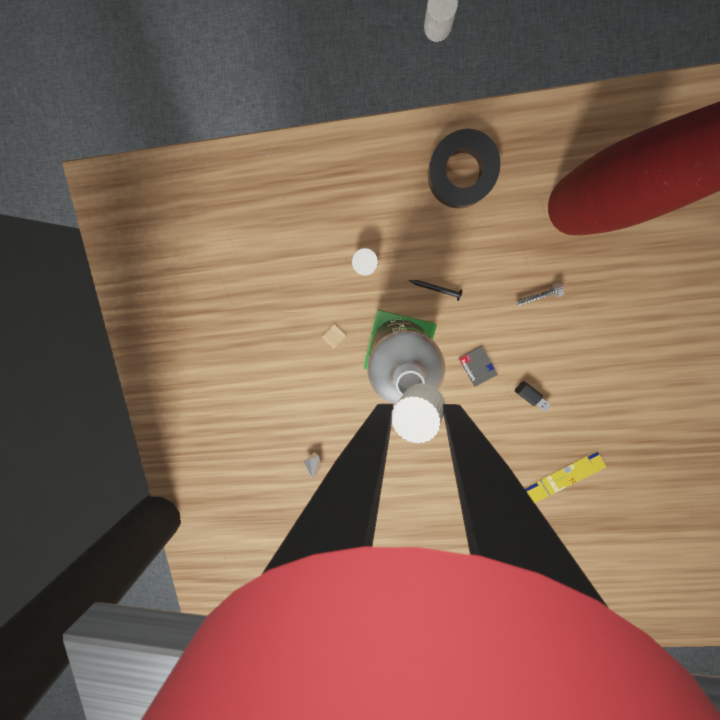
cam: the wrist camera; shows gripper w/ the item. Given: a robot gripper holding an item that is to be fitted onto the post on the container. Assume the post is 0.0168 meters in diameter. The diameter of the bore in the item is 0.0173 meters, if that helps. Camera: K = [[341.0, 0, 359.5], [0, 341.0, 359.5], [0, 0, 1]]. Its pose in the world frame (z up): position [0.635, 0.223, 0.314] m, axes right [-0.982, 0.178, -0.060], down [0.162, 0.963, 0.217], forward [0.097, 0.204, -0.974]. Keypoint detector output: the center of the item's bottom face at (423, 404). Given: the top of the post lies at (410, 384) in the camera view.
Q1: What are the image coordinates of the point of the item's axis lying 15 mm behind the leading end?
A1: (417, 415)
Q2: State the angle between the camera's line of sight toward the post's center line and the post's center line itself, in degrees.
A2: 17 degrees
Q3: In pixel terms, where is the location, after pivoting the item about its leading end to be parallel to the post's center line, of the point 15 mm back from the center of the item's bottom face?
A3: (427, 415)
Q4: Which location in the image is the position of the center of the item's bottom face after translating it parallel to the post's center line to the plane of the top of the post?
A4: (417, 388)
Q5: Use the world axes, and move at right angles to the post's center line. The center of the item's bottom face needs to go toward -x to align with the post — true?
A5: No
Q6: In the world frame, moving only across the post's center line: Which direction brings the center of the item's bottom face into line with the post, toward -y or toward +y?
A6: -y
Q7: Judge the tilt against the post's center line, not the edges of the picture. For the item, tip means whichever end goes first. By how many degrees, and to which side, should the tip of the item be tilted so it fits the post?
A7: 16° to the left
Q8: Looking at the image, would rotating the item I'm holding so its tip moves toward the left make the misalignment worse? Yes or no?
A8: No
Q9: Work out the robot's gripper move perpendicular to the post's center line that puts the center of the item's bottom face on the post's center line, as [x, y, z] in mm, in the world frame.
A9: [3.8, -2.9, 0.0]
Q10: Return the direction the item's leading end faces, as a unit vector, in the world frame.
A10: [-0.28, 0.04, -0.96]
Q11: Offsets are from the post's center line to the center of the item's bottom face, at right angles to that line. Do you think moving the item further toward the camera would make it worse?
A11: No
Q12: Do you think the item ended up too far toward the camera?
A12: No
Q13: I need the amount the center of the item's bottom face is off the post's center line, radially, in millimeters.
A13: 5 mm
